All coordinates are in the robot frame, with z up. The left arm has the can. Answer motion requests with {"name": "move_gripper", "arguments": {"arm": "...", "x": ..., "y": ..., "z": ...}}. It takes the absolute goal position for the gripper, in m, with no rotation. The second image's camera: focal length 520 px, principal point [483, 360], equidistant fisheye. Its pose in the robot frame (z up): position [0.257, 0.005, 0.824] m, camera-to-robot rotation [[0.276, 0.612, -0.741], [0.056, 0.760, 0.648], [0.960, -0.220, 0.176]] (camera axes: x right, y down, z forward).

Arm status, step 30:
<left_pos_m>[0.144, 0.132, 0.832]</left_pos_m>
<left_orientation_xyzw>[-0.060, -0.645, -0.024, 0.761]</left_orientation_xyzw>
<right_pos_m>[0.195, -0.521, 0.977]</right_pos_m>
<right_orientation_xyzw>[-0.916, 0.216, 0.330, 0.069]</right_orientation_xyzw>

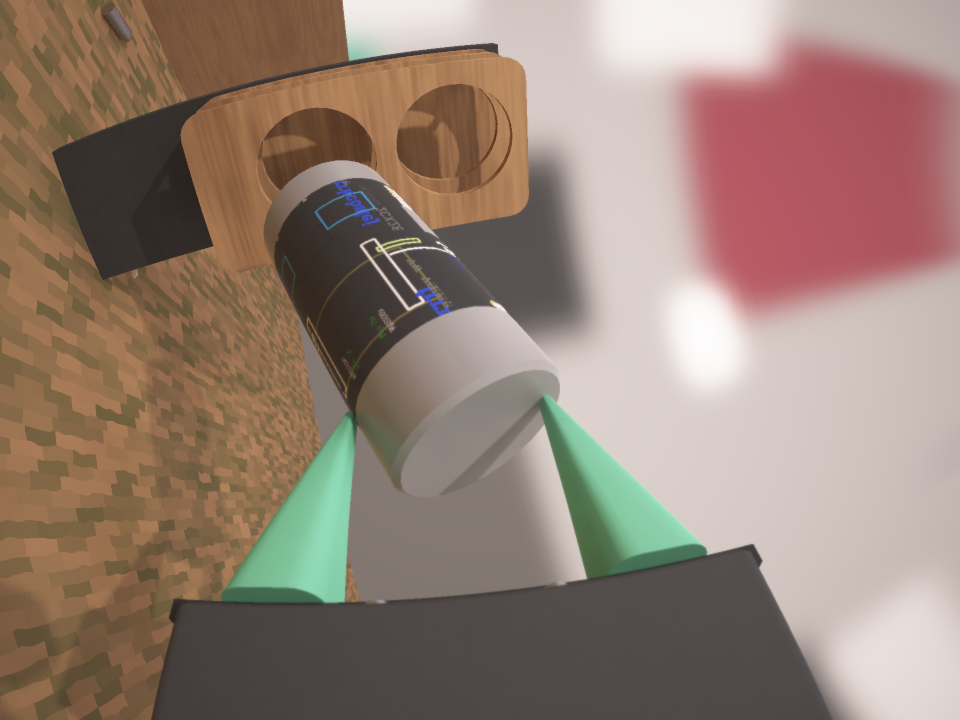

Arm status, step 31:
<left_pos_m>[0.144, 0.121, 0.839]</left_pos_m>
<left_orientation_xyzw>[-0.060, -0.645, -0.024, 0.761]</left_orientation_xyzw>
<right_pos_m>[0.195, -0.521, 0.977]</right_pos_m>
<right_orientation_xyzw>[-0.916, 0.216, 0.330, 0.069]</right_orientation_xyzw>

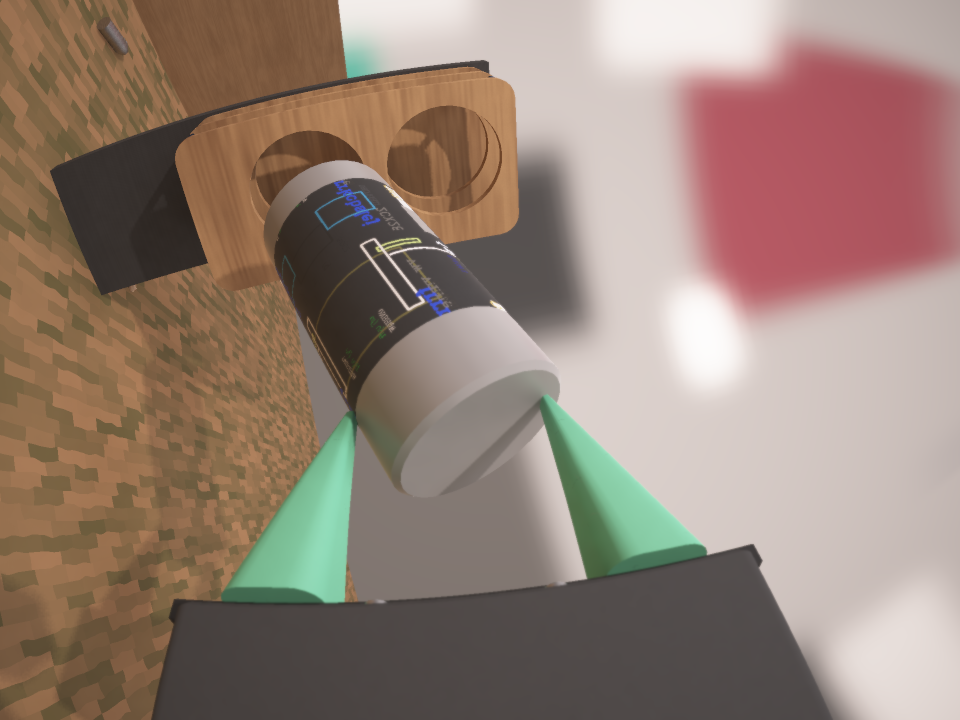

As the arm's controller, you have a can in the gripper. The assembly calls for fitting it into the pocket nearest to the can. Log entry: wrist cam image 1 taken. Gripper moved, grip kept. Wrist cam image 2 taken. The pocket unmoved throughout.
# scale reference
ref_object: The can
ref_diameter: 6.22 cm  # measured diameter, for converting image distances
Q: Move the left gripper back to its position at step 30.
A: {"name": "move_gripper", "arguments": {"arm": "left", "x": 0.144, "y": 0.132, "z": 0.832}}
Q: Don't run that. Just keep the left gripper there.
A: {"name": "move_gripper", "arguments": {"arm": "left", "x": 0.144, "y": 0.121, "z": 0.839}}
